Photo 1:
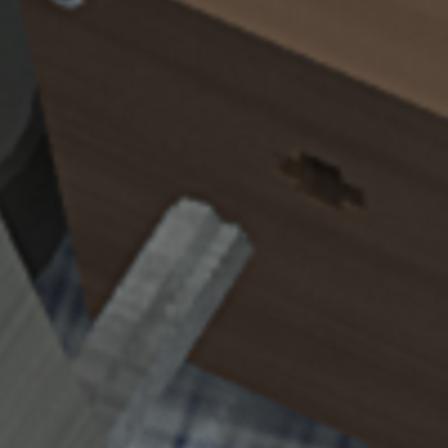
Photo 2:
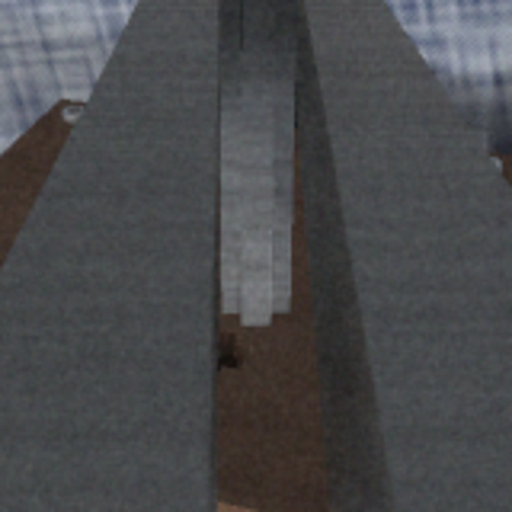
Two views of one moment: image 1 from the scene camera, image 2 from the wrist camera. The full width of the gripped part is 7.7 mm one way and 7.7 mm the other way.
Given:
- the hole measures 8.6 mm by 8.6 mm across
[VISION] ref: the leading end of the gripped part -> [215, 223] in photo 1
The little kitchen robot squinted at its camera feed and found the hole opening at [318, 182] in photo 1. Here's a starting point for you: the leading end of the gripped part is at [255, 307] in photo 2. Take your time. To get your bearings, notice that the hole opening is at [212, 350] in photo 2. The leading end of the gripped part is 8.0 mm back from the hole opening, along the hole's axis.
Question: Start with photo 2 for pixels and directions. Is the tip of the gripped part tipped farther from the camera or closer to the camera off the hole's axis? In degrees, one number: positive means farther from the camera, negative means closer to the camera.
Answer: 1

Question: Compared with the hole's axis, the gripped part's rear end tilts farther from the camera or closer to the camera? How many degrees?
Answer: closer, 1 deg

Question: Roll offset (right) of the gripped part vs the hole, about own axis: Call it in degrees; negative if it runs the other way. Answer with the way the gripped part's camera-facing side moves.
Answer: 21

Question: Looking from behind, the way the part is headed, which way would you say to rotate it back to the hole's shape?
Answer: Clockwise.

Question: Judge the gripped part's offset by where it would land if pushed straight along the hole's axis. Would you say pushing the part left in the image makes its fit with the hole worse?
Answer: No

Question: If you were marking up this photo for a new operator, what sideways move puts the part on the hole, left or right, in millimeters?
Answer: Left, 5.4 mm

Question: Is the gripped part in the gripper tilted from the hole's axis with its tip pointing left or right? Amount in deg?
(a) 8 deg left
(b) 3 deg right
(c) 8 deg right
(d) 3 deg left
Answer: d

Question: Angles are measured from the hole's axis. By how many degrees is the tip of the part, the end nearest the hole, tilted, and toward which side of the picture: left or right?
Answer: 3° to the left

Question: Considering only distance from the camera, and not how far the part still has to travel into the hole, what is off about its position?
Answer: It is too close to the camera

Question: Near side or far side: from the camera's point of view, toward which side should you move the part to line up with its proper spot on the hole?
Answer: Far side

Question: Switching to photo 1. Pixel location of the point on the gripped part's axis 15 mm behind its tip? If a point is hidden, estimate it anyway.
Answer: [127, 359]

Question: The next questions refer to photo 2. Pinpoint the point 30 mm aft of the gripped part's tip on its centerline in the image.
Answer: [257, 72]

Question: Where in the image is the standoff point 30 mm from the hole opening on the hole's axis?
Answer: [195, 126]

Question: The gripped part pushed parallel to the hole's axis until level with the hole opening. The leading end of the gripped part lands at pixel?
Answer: [258, 364]

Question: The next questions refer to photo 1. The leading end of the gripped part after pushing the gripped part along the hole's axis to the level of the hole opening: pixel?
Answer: [256, 151]
